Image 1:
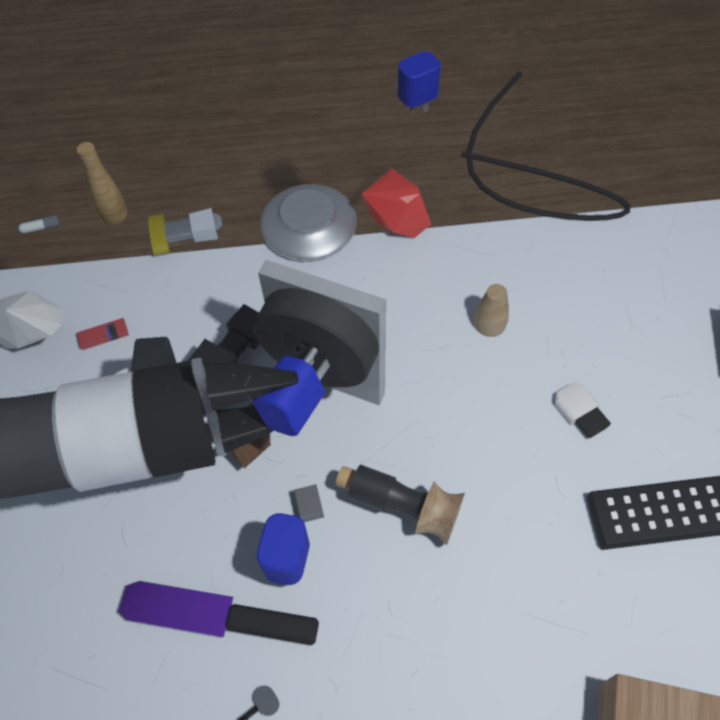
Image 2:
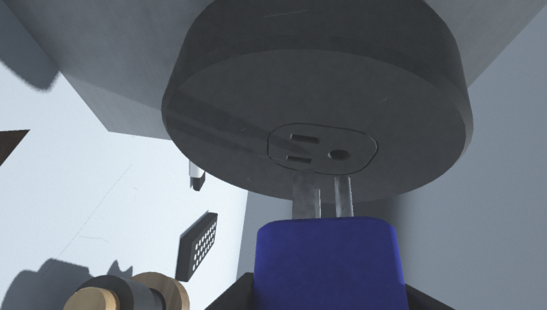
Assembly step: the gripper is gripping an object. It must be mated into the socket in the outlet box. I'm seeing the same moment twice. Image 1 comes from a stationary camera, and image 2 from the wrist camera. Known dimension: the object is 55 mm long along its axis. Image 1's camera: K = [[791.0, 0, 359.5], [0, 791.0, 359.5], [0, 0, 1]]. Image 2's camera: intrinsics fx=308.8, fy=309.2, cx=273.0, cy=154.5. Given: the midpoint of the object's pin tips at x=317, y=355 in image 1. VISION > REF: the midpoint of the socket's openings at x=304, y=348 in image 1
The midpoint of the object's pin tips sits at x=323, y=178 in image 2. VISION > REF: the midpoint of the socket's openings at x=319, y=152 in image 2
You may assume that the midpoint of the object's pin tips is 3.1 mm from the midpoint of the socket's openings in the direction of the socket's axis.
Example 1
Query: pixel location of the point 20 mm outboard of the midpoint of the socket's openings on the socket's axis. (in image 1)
x=292, y=372
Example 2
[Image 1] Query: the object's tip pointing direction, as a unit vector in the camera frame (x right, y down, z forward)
[0.47, -0.73, 0.50]
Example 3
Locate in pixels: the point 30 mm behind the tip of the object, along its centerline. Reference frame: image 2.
x=327, y=278
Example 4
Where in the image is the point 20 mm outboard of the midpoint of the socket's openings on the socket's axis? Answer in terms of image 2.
x=314, y=219
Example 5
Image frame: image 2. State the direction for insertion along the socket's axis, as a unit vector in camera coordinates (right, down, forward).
[0.13, -0.88, 0.46]
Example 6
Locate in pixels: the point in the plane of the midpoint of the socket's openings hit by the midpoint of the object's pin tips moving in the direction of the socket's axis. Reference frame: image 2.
x=323, y=170
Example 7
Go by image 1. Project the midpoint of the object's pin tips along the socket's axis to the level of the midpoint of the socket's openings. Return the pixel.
x=319, y=351
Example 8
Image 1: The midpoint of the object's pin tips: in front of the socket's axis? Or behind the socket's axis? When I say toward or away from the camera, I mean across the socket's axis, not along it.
In front
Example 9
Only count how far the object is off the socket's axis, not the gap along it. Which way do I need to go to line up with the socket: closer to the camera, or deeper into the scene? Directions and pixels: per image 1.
Deeper into the scene.
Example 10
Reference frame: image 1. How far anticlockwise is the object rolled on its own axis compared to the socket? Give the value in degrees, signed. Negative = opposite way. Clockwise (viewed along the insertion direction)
18
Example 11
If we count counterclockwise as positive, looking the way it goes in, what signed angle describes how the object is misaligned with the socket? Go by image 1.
18°
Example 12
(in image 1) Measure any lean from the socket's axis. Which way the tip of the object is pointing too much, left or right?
It points too much to the right.
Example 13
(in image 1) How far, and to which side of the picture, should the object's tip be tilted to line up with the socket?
6° to the left
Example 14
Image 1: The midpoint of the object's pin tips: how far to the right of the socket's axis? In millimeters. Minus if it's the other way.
9.6
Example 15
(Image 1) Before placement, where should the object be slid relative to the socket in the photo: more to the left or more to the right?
It should be slid more to the left.
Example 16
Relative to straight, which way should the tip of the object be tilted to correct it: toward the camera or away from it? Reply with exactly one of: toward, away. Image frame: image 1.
toward
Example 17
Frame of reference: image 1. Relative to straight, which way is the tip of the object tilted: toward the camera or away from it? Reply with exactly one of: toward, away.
away
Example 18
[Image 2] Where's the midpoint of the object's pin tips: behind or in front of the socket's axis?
Behind
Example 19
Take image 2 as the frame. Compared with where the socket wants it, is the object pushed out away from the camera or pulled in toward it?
Pushed out
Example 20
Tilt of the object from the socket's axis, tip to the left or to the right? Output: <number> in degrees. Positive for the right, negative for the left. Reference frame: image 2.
-5
